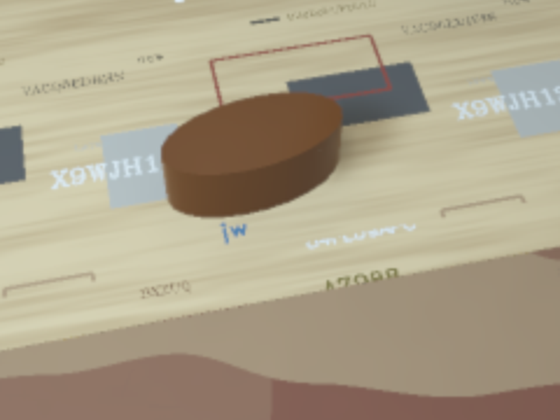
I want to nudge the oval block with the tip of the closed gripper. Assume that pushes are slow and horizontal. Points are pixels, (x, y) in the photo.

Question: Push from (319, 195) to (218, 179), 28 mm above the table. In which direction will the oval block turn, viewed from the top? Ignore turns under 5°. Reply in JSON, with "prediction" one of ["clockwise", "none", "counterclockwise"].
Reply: {"prediction": "clockwise"}
